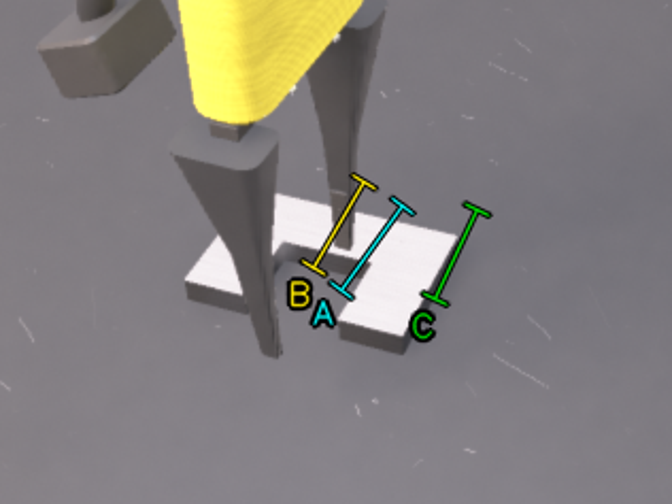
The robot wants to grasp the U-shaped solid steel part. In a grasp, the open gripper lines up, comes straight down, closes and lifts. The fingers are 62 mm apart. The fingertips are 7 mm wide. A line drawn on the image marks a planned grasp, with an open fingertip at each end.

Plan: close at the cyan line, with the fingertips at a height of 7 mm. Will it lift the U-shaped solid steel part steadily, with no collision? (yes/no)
yes
